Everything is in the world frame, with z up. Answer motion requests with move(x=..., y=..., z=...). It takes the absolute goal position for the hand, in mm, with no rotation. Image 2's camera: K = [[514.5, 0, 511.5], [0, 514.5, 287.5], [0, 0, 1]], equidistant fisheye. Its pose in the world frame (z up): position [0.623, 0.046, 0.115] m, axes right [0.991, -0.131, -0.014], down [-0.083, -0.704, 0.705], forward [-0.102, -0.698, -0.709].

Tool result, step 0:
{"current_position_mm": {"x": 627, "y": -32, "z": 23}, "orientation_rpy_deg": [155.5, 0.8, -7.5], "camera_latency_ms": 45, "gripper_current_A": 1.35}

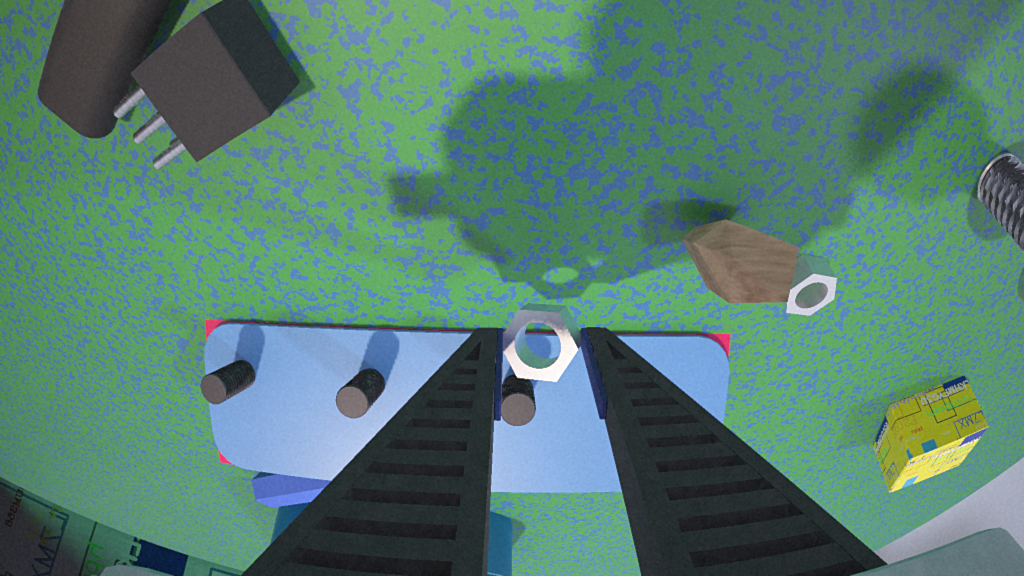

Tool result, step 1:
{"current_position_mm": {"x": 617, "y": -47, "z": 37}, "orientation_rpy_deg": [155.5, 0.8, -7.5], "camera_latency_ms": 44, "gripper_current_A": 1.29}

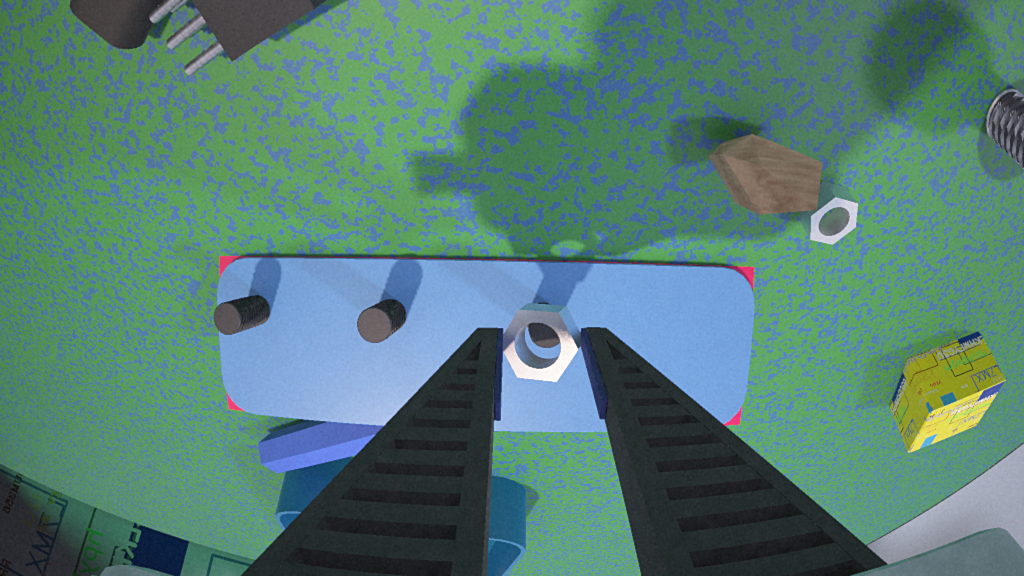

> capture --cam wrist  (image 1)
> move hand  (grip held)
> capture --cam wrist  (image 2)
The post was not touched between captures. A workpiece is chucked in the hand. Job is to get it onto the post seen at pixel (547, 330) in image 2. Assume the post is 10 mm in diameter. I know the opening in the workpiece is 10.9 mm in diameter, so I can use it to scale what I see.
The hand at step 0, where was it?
{"x": 627, "y": -32, "z": 23}
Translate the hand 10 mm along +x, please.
move(x=627, y=-47, z=37)
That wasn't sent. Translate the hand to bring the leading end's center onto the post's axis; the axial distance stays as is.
move(x=618, y=-47, z=37)
